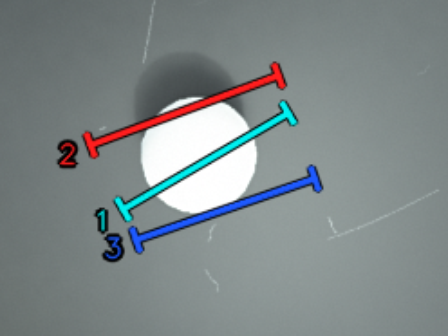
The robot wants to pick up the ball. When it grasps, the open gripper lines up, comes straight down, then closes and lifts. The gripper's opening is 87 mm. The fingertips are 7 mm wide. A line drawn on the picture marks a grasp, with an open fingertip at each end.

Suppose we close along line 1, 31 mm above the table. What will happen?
It's held firmly, and lifts cleanly.
